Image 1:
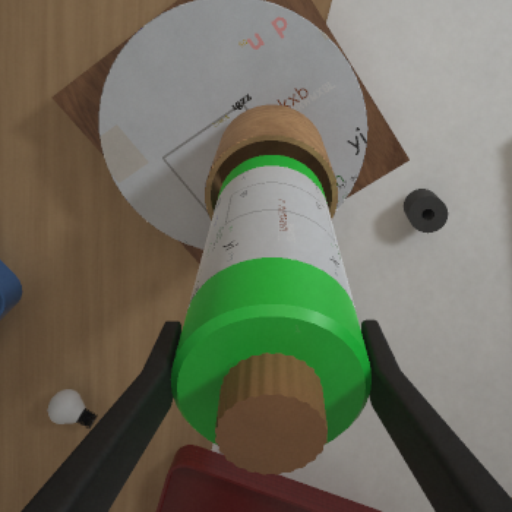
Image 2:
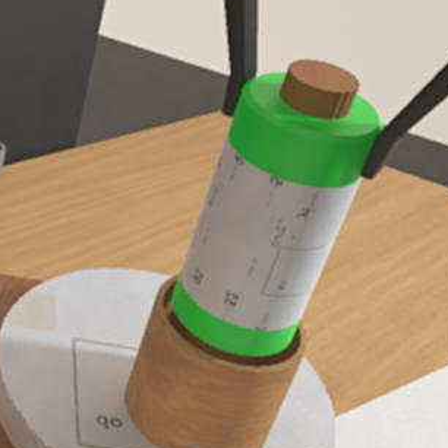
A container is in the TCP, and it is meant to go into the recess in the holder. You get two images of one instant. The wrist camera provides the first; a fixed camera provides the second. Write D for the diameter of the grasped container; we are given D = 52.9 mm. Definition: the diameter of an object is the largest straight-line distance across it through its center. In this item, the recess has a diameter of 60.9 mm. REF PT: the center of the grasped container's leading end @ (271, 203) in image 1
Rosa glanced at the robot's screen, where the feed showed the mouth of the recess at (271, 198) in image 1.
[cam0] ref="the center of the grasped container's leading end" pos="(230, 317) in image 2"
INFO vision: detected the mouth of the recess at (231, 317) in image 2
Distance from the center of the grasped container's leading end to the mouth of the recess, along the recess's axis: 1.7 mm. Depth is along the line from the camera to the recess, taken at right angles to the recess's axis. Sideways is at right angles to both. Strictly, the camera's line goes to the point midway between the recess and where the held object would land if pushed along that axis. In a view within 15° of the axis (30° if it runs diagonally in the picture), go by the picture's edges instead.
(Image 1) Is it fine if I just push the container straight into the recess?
Yes. It's lined up and straight, so guide it straight in.
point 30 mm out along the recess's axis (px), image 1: (271, 227)
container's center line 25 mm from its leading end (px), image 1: (271, 228)
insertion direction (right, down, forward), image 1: [-0.01, -0.35, 0.94]
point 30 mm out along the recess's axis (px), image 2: (251, 265)
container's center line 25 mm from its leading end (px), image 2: (247, 273)
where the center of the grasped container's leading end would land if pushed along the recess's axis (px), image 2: (229, 320)
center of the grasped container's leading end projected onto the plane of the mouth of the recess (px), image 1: (271, 201)
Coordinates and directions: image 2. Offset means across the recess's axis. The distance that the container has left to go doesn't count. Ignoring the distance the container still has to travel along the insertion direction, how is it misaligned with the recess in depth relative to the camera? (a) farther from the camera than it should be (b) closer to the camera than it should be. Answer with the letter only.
b
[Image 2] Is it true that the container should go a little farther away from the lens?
Yes
